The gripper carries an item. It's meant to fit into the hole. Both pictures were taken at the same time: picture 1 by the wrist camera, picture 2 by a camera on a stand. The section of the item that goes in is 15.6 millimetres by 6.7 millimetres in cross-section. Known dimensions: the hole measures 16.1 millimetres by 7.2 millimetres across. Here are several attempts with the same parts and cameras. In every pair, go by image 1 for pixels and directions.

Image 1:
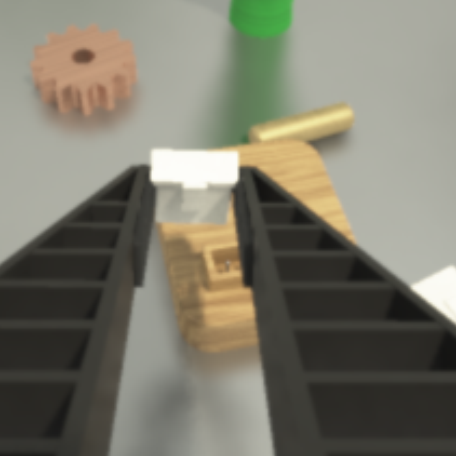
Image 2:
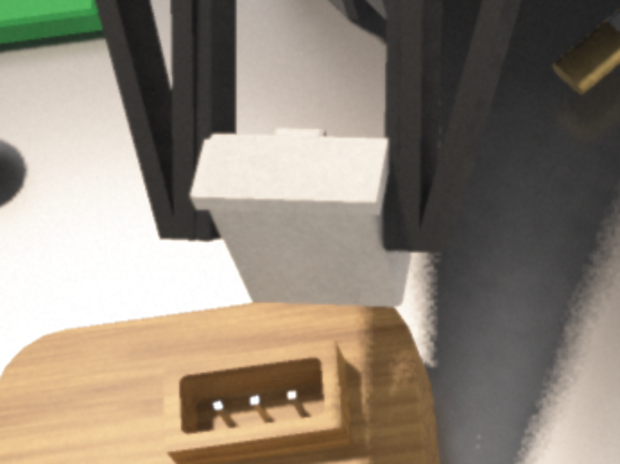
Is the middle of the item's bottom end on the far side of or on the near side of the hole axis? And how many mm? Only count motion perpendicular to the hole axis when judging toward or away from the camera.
Near side, 5 mm
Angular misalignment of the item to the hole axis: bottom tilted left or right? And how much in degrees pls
Left, 2°
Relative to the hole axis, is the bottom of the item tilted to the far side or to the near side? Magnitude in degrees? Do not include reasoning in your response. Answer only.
Far side, 8°
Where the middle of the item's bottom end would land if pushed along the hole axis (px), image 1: [191, 269]

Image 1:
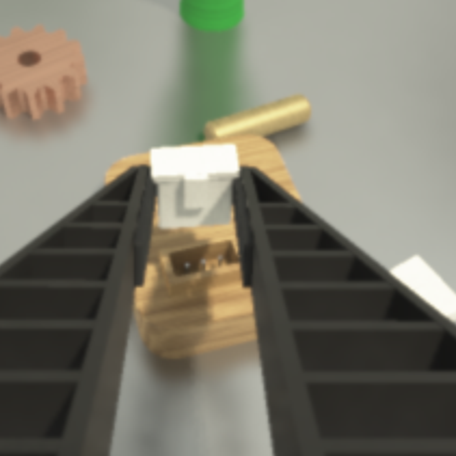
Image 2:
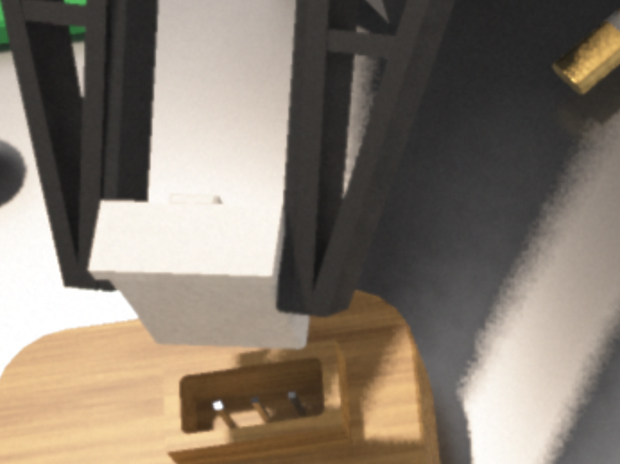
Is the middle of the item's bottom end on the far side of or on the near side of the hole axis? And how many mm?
Near side, 1 mm
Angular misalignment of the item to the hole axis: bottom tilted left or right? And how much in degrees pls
0°
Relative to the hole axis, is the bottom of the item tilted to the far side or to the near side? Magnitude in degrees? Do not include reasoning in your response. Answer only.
0°
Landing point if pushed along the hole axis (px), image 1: [193, 262]

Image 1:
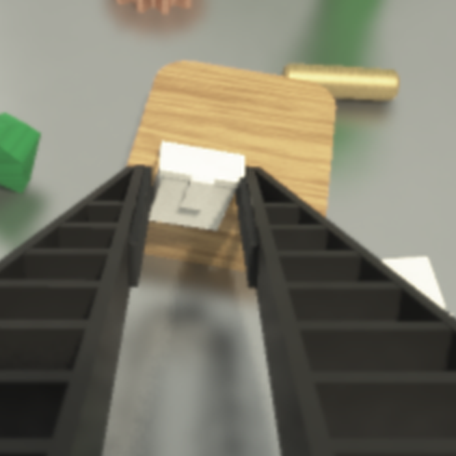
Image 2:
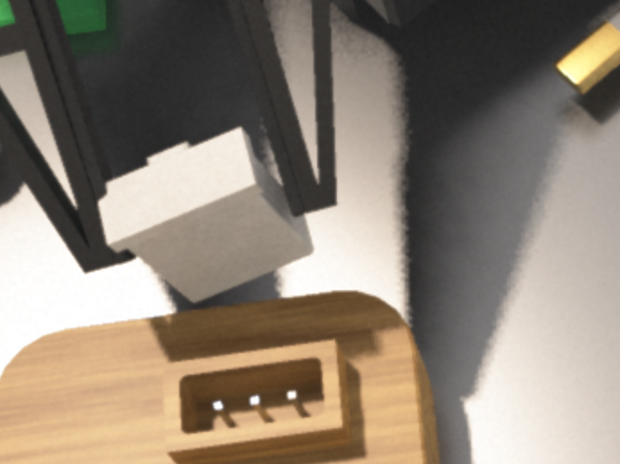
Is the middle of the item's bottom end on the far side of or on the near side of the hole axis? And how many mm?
Near side, 16 mm
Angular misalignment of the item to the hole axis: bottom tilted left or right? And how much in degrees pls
Left, 11°
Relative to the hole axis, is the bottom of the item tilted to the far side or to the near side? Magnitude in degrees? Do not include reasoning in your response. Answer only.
Far side, 1°
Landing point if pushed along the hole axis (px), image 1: [182, 218]

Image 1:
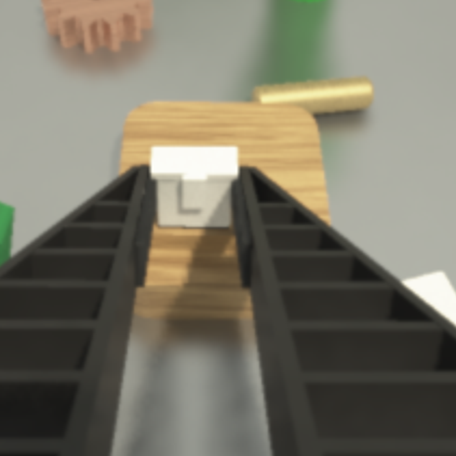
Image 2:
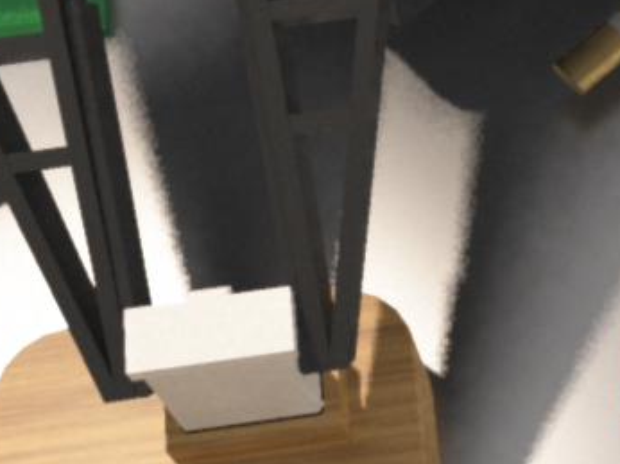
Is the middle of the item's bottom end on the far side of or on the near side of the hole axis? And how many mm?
0 mm
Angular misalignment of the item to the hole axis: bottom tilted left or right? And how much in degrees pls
0°
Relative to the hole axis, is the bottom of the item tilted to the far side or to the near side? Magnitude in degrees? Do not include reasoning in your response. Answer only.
0°
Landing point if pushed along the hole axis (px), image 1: [193, 215]

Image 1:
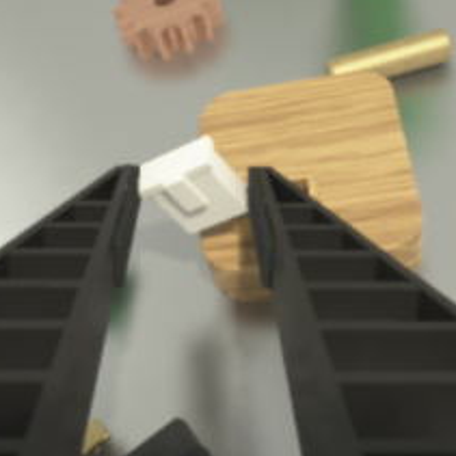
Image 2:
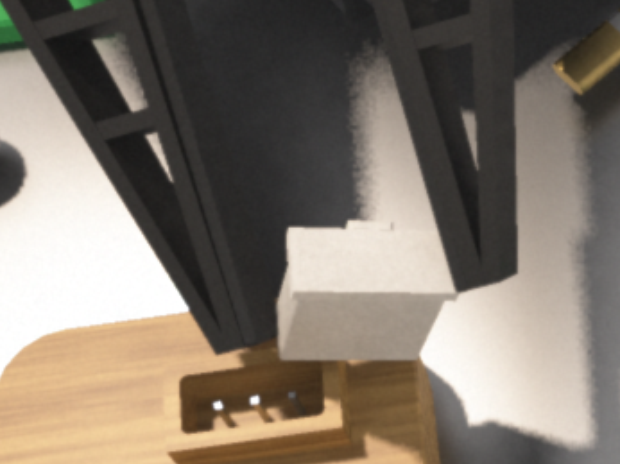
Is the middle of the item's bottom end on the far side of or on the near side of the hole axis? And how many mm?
Near side, 2 mm
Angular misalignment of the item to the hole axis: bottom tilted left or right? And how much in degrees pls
Right, 19°
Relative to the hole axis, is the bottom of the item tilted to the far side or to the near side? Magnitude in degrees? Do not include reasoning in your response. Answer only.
Near side, 4°
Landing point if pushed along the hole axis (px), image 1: [221, 218]

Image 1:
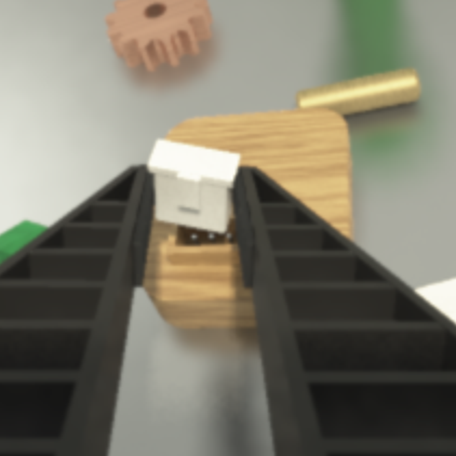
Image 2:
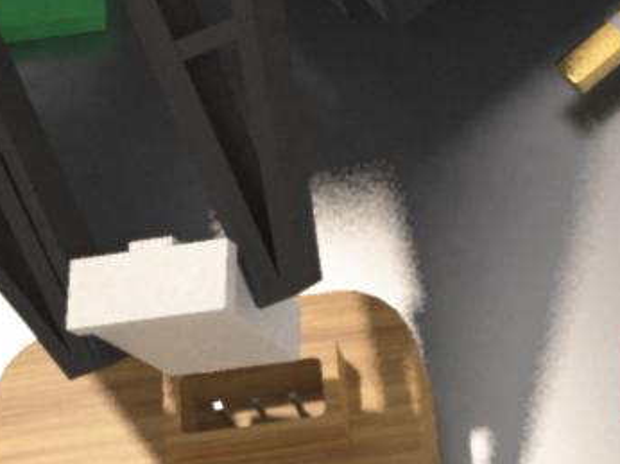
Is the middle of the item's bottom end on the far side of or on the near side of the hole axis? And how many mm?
Near side, 2 mm
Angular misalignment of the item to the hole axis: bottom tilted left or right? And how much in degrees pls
Left, 14°
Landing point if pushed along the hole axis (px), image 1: [204, 240]
